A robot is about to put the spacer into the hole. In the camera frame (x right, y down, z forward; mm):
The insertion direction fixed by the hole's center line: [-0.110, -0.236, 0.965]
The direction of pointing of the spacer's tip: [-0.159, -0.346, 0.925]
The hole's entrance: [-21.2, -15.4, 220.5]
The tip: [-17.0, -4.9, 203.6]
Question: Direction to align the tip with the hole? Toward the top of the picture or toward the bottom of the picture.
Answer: Up
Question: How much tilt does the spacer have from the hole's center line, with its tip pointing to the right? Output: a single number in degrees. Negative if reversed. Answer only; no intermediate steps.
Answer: -2.9
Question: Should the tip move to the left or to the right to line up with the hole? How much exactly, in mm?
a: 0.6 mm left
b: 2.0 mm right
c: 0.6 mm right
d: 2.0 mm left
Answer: d
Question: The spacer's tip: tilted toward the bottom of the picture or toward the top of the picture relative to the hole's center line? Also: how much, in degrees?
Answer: 6.6 degrees up
